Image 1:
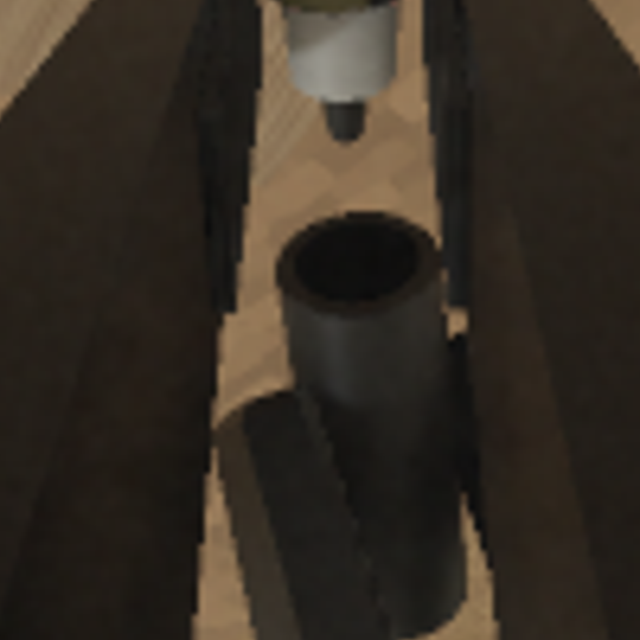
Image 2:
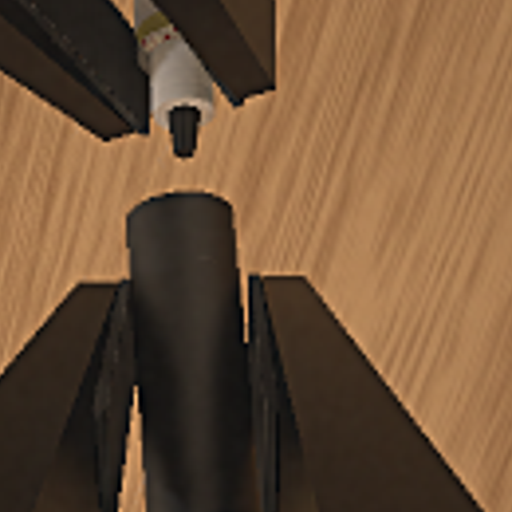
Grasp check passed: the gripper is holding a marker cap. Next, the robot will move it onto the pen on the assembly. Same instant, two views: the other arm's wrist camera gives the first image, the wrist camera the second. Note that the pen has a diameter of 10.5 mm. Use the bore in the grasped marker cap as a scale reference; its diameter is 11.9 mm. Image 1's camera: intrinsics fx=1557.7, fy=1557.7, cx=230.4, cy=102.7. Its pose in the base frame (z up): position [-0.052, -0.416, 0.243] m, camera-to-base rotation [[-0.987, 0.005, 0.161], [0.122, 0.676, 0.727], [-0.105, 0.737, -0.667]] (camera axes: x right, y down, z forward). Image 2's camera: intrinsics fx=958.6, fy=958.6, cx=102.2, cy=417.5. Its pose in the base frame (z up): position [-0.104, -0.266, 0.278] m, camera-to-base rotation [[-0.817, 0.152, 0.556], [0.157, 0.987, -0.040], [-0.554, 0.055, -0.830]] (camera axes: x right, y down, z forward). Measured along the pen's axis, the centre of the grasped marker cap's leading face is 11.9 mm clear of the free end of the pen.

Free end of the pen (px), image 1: (346, 133)
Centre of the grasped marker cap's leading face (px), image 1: (357, 260)
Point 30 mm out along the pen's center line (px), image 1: (357, 375)
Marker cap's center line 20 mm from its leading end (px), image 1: (376, 414)
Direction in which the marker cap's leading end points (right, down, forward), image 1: [-0.14, -0.83, -0.54]
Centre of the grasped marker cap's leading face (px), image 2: (178, 216)
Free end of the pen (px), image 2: (184, 153)
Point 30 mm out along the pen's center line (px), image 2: (190, 342)
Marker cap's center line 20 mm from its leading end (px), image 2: (190, 346)
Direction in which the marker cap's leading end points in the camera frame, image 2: [-0.06, -0.96, 0.26]
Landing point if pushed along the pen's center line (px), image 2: (177, 141)
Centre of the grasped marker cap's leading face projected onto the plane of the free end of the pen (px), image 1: (352, 156)
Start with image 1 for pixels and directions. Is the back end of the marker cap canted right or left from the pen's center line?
Right
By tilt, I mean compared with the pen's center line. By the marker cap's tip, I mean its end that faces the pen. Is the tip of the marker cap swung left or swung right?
It's swung left.
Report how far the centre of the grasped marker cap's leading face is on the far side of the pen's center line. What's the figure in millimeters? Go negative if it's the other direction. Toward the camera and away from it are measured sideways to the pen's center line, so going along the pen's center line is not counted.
-4
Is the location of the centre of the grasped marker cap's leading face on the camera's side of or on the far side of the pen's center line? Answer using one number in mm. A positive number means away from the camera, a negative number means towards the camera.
-4
